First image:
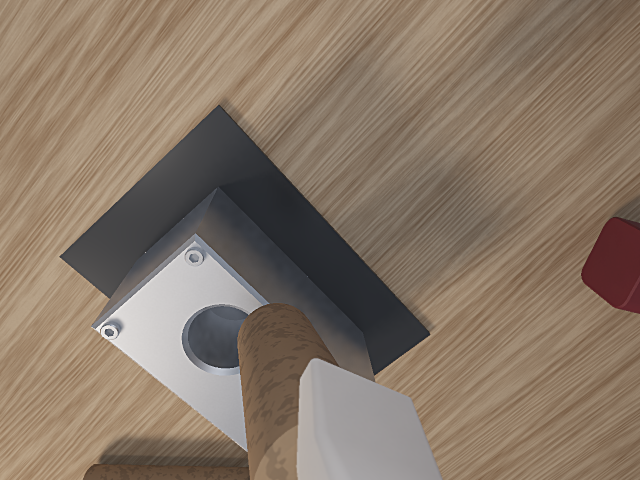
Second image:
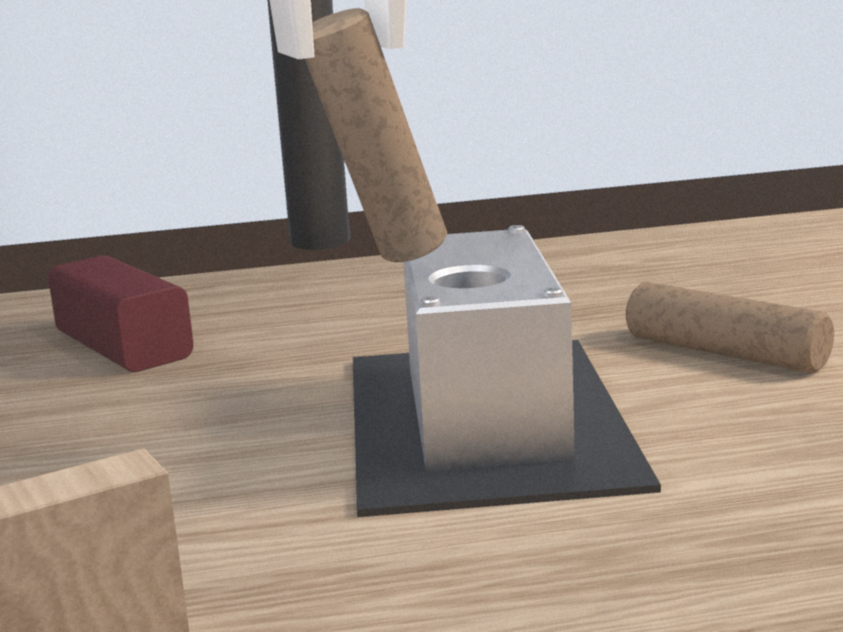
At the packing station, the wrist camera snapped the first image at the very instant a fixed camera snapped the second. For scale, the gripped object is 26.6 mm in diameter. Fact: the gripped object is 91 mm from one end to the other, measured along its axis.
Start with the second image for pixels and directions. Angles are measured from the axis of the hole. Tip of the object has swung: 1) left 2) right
2

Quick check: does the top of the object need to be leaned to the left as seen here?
No.

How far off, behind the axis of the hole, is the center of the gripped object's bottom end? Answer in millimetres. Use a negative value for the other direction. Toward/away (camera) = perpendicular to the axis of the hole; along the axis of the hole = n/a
6

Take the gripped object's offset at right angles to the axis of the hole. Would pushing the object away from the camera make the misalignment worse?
Yes

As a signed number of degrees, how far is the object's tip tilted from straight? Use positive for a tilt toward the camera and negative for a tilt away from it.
-8°

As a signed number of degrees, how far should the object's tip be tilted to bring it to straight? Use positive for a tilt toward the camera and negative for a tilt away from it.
+8°

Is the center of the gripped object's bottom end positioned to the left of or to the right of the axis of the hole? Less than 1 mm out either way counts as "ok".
Left

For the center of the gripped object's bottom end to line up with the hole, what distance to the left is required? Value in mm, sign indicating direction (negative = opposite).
-20
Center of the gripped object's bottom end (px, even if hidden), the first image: (275, 339)
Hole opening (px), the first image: (224, 340)
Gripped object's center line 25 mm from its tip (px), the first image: (284, 363)
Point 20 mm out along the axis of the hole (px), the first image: (216, 374)
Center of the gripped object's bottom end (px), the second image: (415, 247)
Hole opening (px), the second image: (469, 276)
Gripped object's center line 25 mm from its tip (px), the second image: (393, 188)
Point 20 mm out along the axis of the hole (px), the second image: (467, 224)
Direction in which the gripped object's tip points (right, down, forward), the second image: [0.32, 0.85, 0.41]
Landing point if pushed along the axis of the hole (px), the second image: (417, 274)
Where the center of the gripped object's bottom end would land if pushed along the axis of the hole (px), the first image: (276, 323)
